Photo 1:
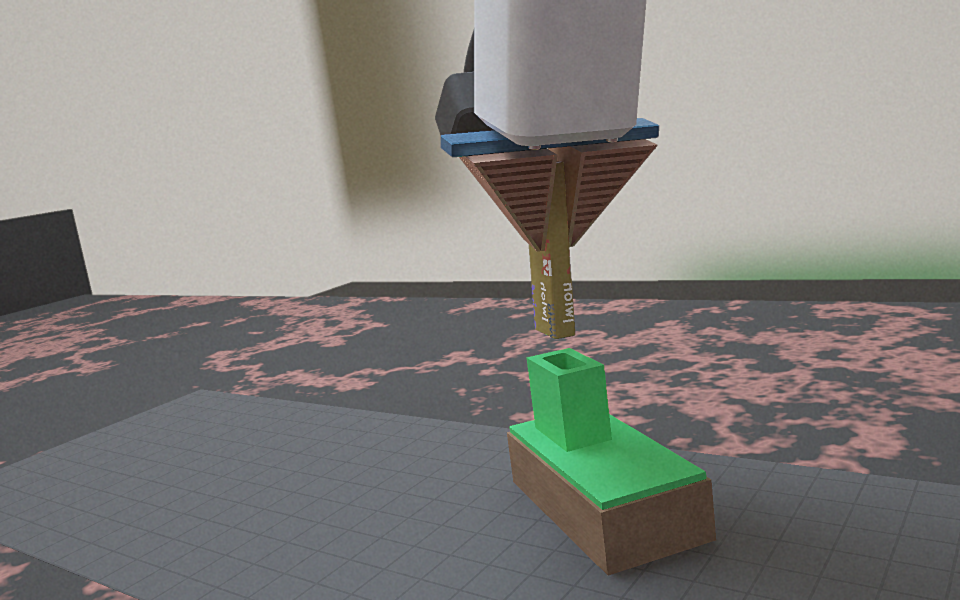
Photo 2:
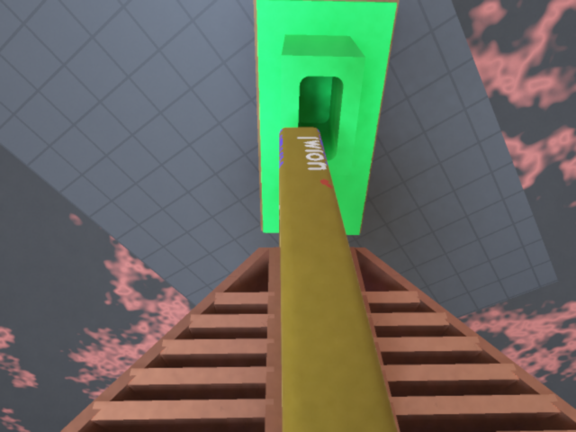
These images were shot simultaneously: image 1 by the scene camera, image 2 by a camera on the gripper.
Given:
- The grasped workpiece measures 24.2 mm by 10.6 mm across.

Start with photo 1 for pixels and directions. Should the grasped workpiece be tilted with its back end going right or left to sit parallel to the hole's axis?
left
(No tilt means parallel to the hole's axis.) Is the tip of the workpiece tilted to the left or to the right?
The tip is tilted to the left.
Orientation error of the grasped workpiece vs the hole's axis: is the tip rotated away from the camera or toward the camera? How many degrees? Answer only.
toward, 1.4°
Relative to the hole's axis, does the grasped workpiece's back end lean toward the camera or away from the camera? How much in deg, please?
away, 1.4°
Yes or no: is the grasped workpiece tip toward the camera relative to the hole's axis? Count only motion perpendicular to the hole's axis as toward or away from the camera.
yes
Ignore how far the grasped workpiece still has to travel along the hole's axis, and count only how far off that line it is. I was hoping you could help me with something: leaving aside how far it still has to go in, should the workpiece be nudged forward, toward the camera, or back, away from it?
back
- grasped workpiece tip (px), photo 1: (554, 332)
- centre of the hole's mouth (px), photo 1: (563, 361)
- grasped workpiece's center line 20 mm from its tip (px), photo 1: (551, 289)
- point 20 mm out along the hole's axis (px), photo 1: (559, 320)
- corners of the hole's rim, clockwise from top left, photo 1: (540, 357), (564, 352), (588, 364), (563, 370)
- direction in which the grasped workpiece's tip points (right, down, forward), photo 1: [0.09, 0.98, 0.19]
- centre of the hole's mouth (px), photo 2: (319, 121)
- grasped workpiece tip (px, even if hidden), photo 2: (298, 168)
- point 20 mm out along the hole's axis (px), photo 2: (322, 148)
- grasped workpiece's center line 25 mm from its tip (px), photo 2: (303, 220)
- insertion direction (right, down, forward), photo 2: [0.02, -0.57, 0.82]
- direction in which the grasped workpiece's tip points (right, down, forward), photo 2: [-0.03, -0.57, 0.82]
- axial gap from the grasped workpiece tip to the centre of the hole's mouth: 16.7 mm
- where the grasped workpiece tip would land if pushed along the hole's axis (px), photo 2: (298, 144)
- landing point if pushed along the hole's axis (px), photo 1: (559, 367)
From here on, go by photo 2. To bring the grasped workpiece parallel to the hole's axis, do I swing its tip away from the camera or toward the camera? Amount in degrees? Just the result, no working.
toward, 0.1°
